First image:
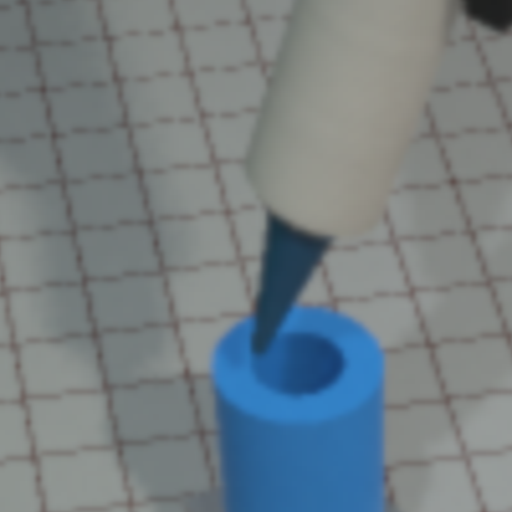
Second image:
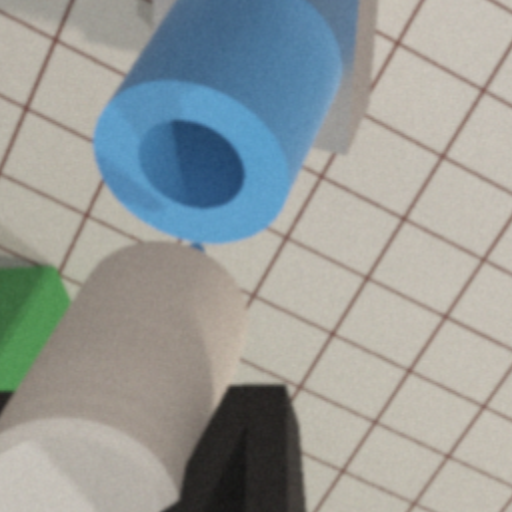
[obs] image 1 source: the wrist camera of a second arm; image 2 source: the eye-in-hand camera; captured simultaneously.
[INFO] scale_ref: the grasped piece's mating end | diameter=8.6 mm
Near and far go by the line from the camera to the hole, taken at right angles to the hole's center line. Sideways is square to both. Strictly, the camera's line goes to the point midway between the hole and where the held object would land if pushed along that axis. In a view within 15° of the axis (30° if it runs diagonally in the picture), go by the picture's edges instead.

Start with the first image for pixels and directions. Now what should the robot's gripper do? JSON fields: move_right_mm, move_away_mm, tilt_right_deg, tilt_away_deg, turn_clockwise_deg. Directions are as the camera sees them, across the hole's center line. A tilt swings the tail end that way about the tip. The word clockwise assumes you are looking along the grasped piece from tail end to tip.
{"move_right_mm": 4.5, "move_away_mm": 5.0, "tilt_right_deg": -20, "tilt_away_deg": -3, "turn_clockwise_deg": 0}
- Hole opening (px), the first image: (297, 363)
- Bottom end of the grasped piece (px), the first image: (257, 350)
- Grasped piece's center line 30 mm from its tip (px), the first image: (344, 99)
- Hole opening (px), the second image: (191, 165)
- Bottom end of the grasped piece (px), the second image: (196, 250)
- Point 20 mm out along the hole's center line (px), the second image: (128, 277)
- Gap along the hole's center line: 6 mm
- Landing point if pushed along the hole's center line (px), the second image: (212, 218)
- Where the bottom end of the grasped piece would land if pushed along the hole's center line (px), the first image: (260, 394)
